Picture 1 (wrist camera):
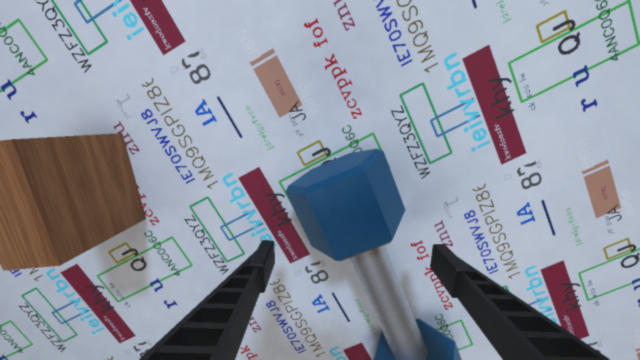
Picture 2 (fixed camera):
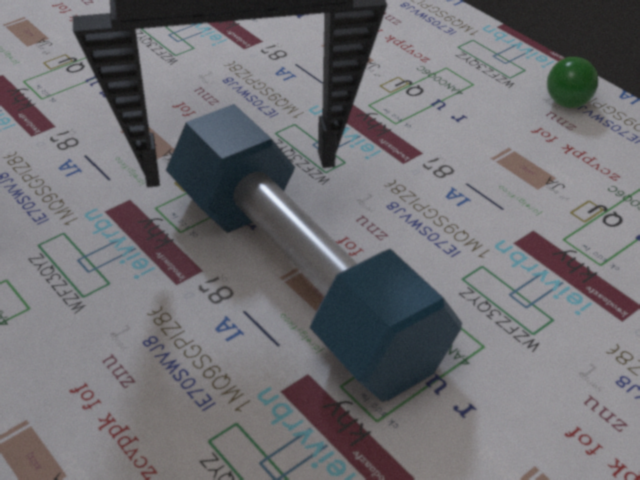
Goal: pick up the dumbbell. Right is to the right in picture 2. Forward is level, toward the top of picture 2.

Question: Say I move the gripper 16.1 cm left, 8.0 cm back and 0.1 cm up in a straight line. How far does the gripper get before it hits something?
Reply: All the way
